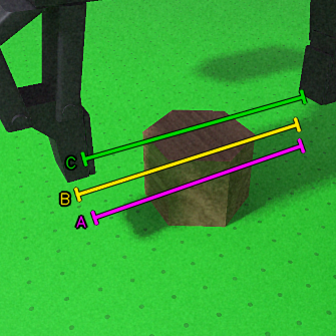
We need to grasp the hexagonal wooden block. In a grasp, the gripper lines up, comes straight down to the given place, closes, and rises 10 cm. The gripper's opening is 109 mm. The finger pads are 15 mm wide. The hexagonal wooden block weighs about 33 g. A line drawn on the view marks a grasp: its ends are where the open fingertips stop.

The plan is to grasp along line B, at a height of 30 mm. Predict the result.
It's held firmly, and lifts cleanly.
